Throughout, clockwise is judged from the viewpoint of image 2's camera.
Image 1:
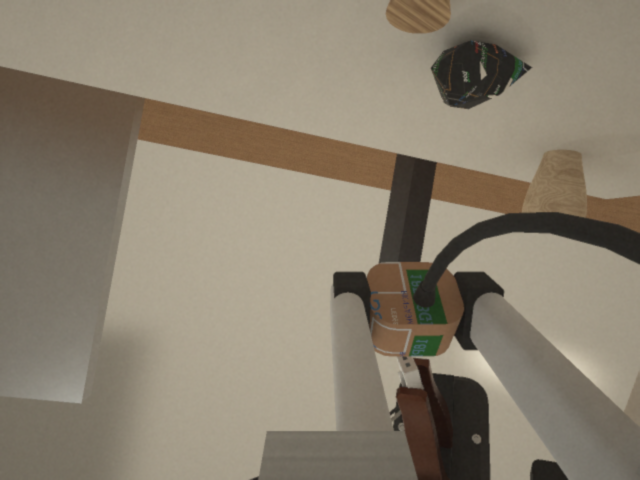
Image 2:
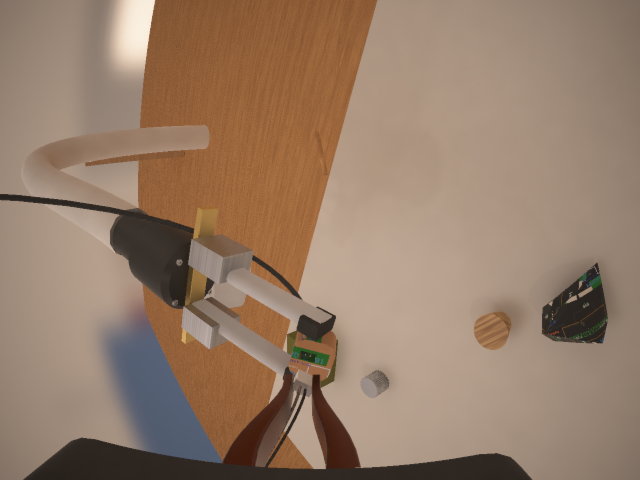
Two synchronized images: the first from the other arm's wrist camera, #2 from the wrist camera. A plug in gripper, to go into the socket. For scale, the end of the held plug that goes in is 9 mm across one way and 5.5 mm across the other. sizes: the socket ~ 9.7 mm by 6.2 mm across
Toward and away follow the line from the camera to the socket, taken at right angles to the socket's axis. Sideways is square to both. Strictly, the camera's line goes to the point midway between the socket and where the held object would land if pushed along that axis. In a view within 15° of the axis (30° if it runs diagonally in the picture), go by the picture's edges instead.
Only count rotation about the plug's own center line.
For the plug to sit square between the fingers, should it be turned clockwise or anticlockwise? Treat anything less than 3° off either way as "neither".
Anticlockwise
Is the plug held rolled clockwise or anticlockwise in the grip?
Clockwise
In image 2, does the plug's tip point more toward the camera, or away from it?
Away
